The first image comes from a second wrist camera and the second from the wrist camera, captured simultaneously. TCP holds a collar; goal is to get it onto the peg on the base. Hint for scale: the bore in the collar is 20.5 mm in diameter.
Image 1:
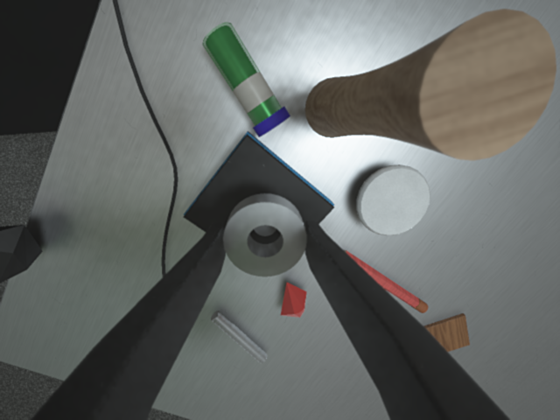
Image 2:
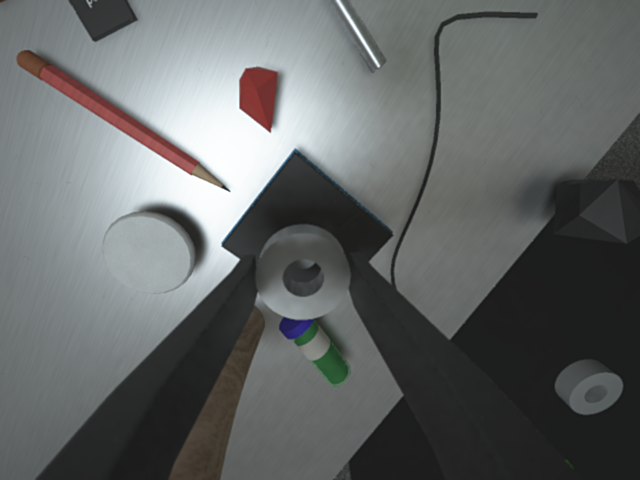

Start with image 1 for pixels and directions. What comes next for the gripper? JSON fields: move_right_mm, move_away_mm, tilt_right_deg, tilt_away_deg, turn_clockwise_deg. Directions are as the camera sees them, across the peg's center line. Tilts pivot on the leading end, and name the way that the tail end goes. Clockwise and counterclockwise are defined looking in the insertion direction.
{"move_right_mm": -0.1, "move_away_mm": 1.3, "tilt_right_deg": 1, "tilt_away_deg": -1, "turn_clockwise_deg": 0}
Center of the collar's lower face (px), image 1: (265, 229)
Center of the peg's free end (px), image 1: (265, 224)
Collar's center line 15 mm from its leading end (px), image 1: (265, 241)
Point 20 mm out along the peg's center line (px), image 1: (265, 238)
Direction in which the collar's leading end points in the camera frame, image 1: [-0.05, -0.34, 0.94]
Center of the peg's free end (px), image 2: (302, 256)
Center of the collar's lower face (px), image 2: (302, 265)
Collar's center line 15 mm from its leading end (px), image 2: (303, 277)
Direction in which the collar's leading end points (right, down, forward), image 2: [-0.07, -0.30, 0.95]
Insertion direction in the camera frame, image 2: [-0.06, -0.32, 0.95]
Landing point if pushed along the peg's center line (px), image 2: (302, 258)
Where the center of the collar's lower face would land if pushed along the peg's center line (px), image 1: (265, 223)
